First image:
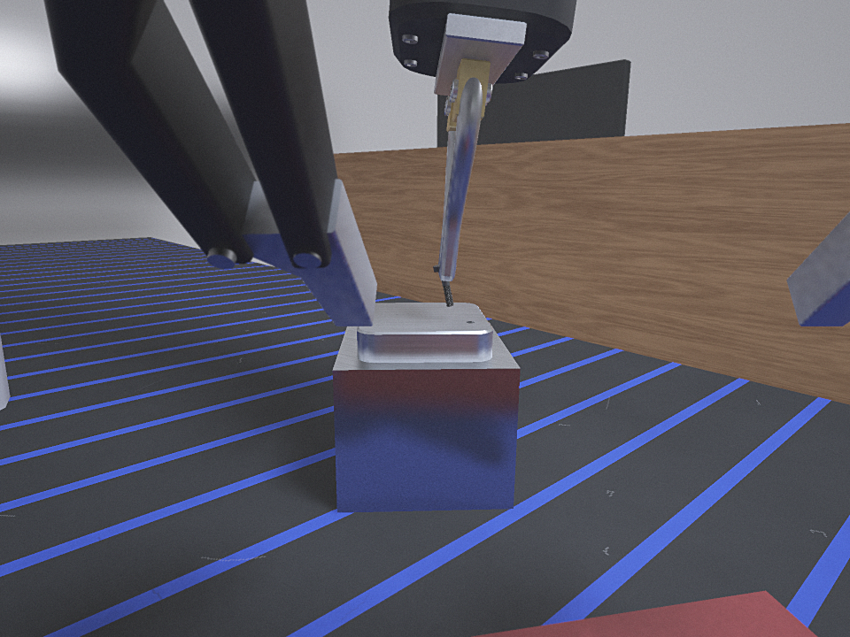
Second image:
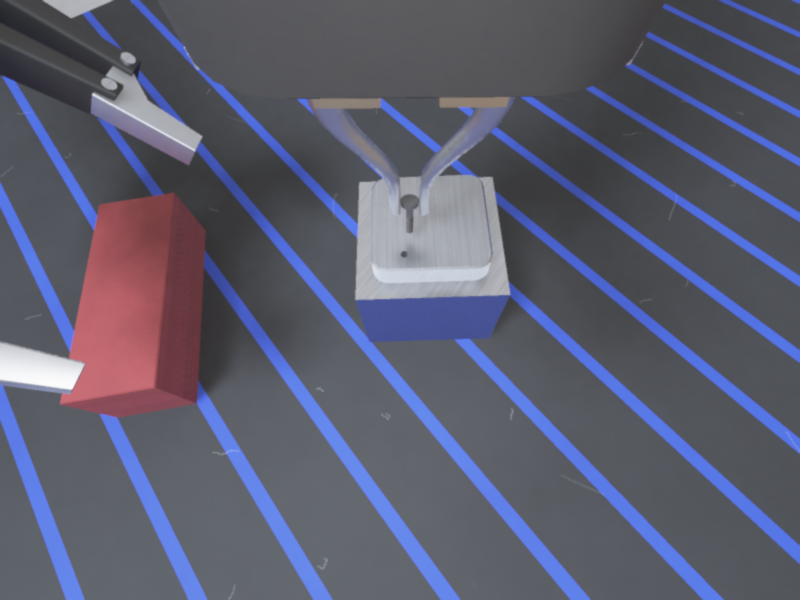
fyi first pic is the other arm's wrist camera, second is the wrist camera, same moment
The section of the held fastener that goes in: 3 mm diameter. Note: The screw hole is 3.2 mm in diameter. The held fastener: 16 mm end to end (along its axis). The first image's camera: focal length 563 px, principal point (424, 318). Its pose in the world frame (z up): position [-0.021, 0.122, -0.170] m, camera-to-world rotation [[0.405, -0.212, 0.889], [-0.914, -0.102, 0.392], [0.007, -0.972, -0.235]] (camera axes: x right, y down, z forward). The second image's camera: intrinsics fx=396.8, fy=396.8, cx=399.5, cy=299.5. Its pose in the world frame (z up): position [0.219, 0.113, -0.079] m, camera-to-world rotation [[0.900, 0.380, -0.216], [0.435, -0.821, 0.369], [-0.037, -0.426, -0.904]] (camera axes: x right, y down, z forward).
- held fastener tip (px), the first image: (450, 305)
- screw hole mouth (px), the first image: (470, 322)
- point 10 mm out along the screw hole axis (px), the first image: (470, 296)
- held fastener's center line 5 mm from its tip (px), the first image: (447, 293)
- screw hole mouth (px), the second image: (404, 254)
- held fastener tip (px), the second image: (409, 231)
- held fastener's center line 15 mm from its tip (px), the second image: (409, 202)
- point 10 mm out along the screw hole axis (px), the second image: (403, 240)
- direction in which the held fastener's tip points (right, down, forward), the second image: [0.02, 0.60, 0.80]
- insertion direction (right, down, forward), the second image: [0.04, 0.43, 0.90]
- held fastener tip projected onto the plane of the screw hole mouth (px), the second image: (409, 239)
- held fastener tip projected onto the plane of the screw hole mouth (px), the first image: (450, 320)
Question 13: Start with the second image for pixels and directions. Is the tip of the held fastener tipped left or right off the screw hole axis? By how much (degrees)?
left, 1 degree
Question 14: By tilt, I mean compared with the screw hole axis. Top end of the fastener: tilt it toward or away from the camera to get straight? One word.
toward
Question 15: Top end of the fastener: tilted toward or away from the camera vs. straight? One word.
away
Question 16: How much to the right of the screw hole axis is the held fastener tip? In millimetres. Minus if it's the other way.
3
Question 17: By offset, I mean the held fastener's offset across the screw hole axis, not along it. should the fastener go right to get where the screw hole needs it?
no
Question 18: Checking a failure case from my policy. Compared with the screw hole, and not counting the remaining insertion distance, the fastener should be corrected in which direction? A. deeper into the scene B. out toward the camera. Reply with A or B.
B
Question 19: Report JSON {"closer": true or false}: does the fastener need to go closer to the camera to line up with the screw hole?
{"closer": true}
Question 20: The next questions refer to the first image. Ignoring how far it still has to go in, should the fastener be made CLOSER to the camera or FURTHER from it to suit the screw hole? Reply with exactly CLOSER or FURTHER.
CLOSER
